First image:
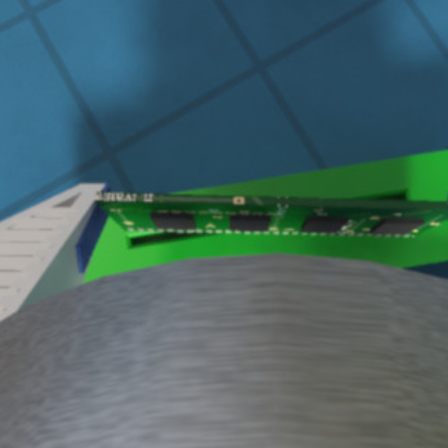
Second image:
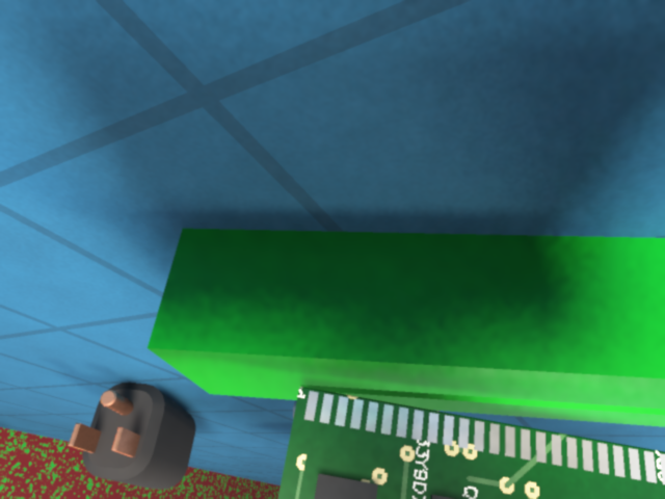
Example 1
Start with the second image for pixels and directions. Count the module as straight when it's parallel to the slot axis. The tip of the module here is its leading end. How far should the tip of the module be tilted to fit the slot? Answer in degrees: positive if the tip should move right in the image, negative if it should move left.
-5°
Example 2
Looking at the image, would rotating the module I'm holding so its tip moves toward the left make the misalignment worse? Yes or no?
No
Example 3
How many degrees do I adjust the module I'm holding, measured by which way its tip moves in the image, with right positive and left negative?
-5°
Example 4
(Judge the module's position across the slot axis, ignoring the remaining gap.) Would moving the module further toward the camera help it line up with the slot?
No
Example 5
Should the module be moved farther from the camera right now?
Yes
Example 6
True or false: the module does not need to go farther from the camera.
False
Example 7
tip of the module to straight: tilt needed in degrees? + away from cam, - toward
+2°
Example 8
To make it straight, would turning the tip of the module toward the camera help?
No
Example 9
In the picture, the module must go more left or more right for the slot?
More left
